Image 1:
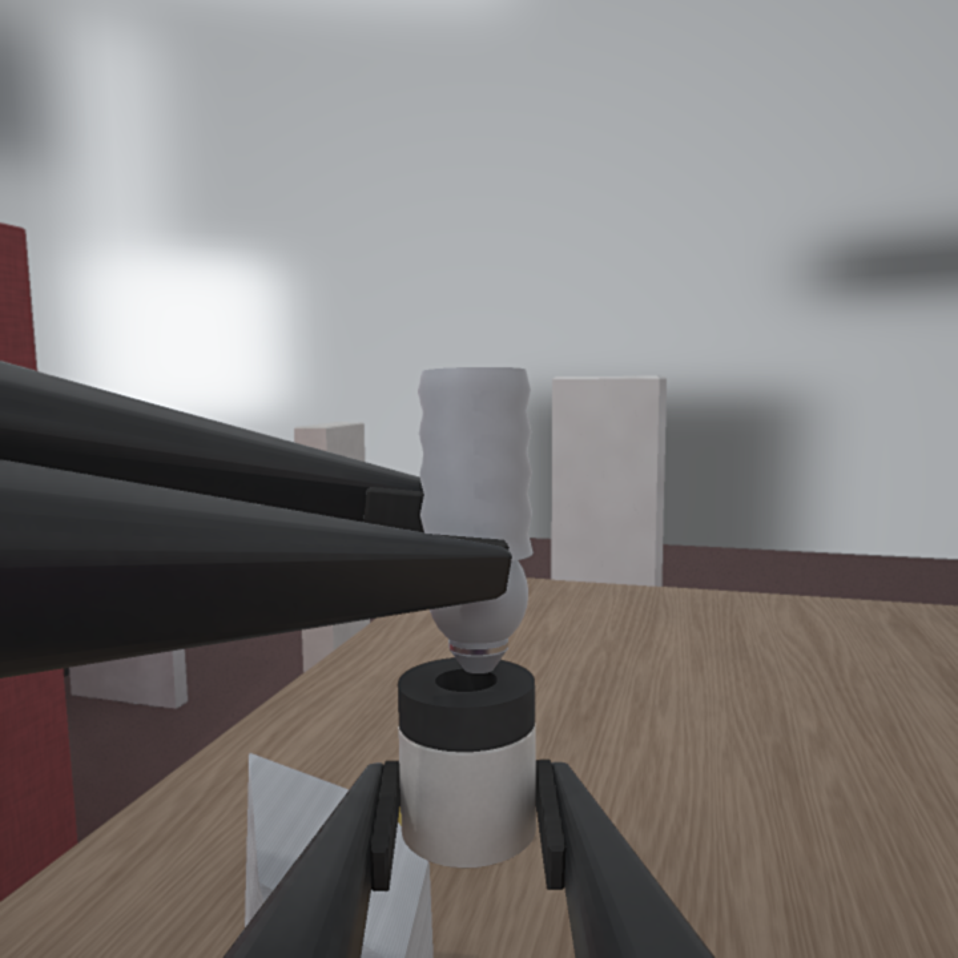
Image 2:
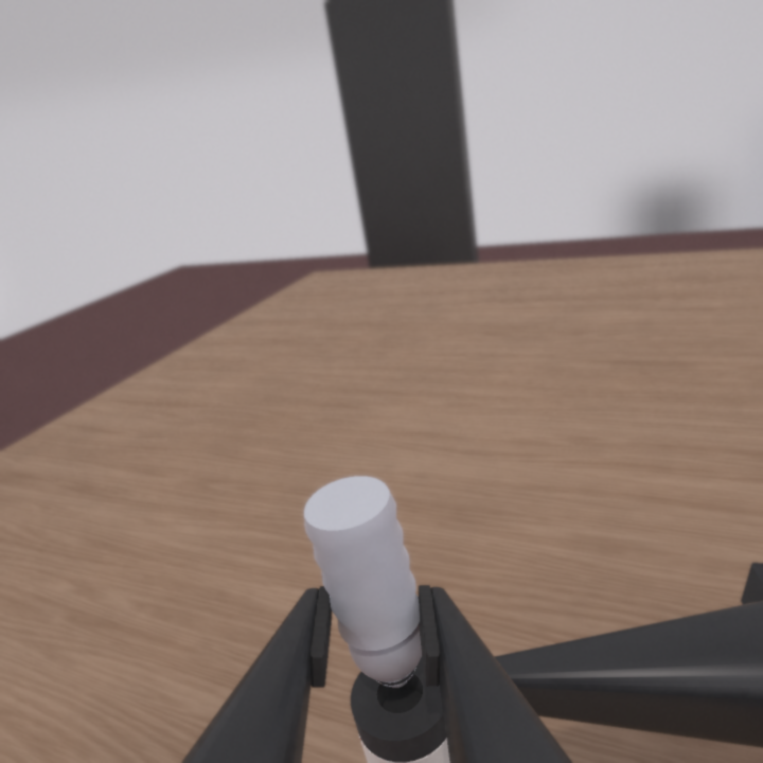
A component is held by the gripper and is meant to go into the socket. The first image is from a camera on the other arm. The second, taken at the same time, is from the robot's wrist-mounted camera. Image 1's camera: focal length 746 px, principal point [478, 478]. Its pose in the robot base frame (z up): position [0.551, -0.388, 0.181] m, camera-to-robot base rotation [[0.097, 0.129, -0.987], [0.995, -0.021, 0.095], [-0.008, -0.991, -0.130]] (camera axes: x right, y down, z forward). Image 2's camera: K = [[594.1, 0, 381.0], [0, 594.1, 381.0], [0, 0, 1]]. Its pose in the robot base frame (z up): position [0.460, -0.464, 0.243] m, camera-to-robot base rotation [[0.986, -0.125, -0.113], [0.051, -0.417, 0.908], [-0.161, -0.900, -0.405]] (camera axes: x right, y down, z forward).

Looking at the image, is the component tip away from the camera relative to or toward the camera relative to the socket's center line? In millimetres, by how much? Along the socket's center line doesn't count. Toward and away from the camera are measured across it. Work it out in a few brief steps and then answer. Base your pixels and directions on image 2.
Image 2: tip at [397, 677], socket at [399, 691]
Image 1: tip at [479, 668], socket at [466, 679]
Let g be the gap along the axis, d the offset away from image 2's camera, and s the offset to the right in image 2
s ≈ 0.3 mm
In image 2 it looks 2.6 mm out along the axis: 0.63 g + 0.78 d = 2.6
In image 1 it looks 1.6 mm out along the axis: 0.93 g + 0.11 d - 0.34 s = 1.6
Solving: g = 1.6 mm, d = 2.1 mm
Answer: away, 2.1 mm

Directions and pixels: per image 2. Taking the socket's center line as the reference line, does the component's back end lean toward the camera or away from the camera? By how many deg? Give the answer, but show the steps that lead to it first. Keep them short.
If it were straight, the component would be seen about 40° from end-on
It's seen about 40° from end-on
Its back end leans 40 - 40 = 0°
Answer: 0°

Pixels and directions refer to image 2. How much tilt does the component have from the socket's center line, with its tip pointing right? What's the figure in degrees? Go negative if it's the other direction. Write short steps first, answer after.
Tip at [397, 677]
30 mm back along its center line: [365, 567]
If it were straight, that would be at [369, 566]
The difference has a component of 3.6 px left
At about 5.37 px/mm, that's 3.6 / 5.37 = 0.7 mm
Its back end leans asin(0.7 / 30) = 1° that way, so its tip points right
Answer: 1

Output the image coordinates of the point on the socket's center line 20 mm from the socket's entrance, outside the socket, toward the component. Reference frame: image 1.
[464, 550]

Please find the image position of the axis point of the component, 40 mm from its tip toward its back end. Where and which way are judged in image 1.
[474, 405]

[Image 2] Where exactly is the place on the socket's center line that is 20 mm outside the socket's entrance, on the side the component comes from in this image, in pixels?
[381, 620]

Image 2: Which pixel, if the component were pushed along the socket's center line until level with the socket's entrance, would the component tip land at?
[399, 683]

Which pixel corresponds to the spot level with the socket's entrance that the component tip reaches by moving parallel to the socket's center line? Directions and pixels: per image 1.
[479, 678]

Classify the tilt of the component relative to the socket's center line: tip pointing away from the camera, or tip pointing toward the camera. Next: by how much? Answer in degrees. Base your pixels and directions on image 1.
toward, 1°

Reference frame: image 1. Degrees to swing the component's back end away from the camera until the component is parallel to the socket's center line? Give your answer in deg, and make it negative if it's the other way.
-1
